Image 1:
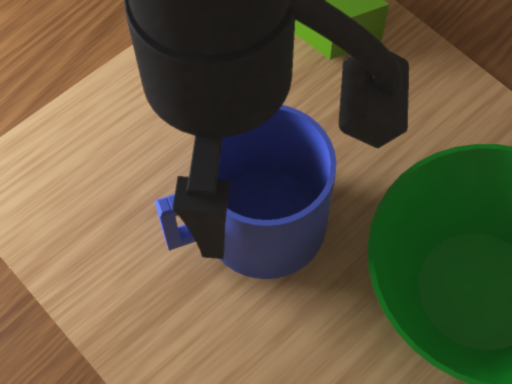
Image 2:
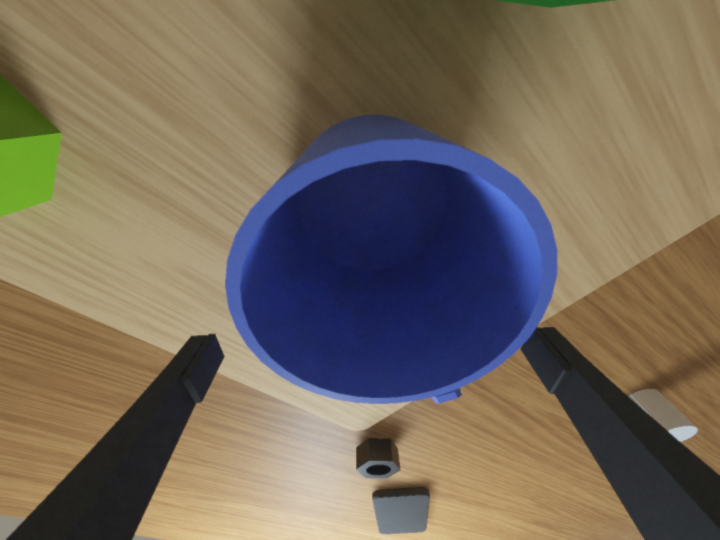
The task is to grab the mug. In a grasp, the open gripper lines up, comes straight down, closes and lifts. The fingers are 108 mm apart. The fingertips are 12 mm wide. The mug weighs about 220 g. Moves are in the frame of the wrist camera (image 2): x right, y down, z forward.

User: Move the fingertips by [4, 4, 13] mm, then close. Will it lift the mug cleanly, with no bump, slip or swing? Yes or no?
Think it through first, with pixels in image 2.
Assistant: Open fingertips: [247, 346] and [513, 340]
Their height above the table: 61 mm
Way in: clear.
The fingers overlap it by 23 mm from their tips.
Width at the pads: 53 mm
Once gripped, the pads press on it head-on.
Weight: about 220 g
Center of mass: [382, 245], 31 mm horizontally from the middle of where it's gripped
The pads can hold that.
Answer: Yes
